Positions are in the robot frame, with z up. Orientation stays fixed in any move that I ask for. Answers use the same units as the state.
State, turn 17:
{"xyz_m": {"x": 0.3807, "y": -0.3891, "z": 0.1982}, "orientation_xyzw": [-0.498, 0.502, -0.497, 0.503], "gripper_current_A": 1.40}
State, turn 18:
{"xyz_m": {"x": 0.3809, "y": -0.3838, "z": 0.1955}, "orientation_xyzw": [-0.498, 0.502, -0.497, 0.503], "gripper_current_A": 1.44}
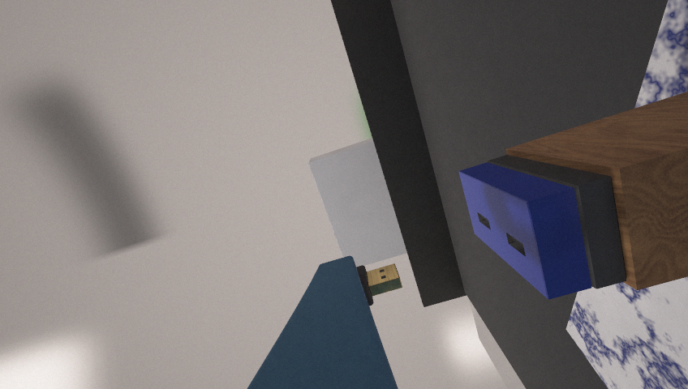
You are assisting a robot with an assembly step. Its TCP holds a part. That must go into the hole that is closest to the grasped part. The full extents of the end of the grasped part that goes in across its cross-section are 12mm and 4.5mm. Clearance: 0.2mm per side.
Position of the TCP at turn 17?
{"x": 0.3807, "y": -0.3891, "z": 0.1982}
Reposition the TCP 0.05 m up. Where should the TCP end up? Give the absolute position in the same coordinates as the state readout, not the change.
{"x": 0.3809, "y": -0.3838, "z": 0.2455}
